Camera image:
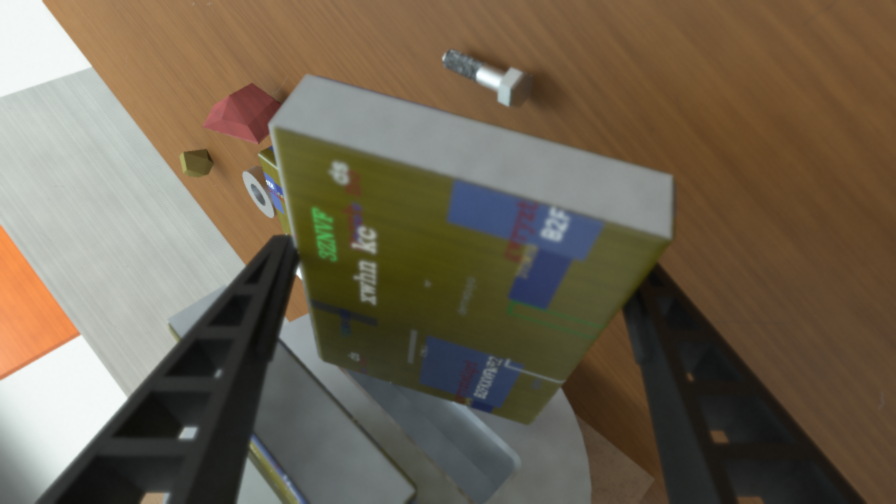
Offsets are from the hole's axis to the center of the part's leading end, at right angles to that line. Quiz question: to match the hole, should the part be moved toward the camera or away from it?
Toward it
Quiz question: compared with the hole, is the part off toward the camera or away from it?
Away from it
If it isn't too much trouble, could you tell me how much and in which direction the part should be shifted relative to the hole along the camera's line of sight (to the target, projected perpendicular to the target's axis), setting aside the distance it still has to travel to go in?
6 mm toward the camera
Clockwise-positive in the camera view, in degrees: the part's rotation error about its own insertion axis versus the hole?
-30°
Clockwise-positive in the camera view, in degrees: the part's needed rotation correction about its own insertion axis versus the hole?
30°
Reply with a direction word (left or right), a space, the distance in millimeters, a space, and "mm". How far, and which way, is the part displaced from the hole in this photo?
right 4 mm
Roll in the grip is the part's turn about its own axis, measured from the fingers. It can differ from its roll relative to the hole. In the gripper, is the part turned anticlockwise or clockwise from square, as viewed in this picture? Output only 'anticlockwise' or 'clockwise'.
clockwise
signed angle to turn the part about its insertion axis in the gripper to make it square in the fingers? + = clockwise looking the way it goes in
-15°
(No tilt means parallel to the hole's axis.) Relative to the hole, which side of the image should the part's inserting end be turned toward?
Right
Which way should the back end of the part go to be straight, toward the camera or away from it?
Away from the camera, by 7°.
